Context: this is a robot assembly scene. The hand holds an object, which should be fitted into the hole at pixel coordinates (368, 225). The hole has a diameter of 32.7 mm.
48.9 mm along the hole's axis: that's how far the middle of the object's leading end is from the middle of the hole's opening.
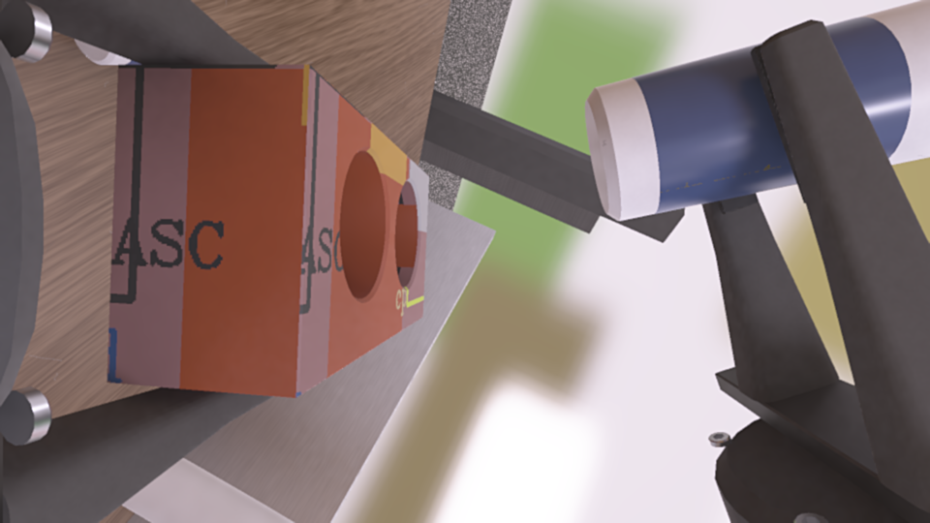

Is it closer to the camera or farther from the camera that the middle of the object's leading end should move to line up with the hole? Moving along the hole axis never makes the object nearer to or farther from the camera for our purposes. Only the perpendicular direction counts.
Closer
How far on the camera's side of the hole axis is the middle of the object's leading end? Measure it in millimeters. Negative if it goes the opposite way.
-2.8
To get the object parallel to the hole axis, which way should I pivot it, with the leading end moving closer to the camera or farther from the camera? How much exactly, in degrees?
4° closer
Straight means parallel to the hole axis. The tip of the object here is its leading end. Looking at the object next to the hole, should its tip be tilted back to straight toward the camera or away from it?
Its tip should be tilted back toward the camera.
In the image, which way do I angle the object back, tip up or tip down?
Tip up
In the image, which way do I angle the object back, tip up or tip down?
Tip up
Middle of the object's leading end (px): (596, 158)
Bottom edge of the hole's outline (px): (368, 297)
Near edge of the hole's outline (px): (341, 231)
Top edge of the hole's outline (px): (368, 150)
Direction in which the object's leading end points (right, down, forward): [-0.96, 0.19, 0.21]
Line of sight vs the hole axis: 72°
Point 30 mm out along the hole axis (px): (503, 231)
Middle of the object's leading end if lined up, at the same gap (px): (593, 234)
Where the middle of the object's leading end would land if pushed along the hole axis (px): (372, 153)
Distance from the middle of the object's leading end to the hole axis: 16.3 mm
